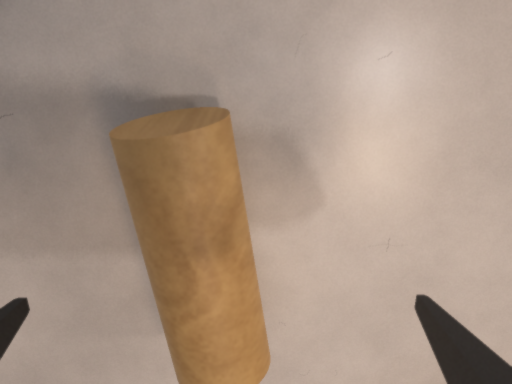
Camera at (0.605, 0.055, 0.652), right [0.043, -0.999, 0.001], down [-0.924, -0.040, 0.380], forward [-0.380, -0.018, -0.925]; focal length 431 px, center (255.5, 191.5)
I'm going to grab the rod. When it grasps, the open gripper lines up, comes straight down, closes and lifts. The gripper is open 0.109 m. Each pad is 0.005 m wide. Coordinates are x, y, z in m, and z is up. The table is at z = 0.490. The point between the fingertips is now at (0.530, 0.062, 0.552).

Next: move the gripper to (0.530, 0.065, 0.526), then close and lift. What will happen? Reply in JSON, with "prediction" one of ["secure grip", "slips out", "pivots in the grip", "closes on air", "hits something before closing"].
{"prediction": "slips out"}
